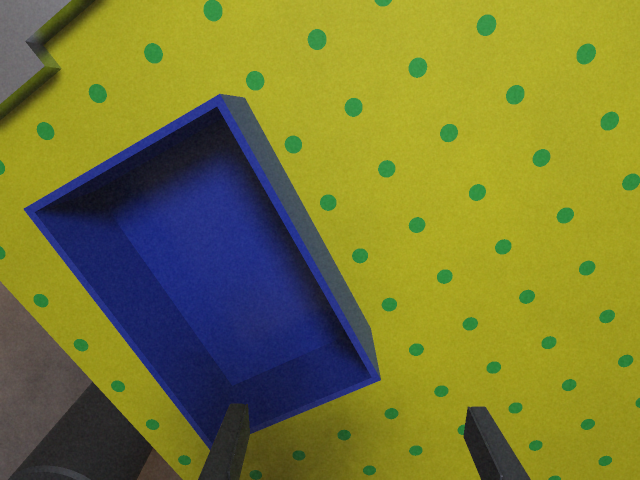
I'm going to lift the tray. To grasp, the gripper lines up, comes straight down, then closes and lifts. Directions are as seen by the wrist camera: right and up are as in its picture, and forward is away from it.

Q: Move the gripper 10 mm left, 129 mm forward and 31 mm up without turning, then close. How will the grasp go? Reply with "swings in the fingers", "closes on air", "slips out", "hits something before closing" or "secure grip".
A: secure grip

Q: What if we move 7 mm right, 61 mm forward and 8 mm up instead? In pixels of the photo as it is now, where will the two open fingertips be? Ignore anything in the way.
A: (287, 343) and (432, 344)

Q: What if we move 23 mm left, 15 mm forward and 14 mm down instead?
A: (192, 438) and (384, 441)
